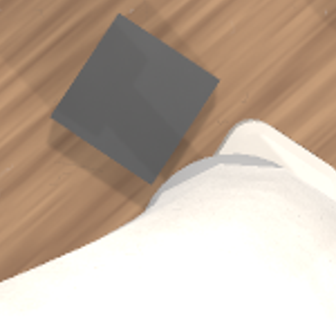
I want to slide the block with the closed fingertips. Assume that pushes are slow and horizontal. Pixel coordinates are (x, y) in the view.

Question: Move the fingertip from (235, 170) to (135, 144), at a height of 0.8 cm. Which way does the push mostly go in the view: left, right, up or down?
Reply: left

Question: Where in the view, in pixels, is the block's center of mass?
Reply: (135, 97)

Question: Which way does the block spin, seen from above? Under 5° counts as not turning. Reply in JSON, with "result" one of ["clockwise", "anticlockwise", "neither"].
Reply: {"result": "clockwise"}
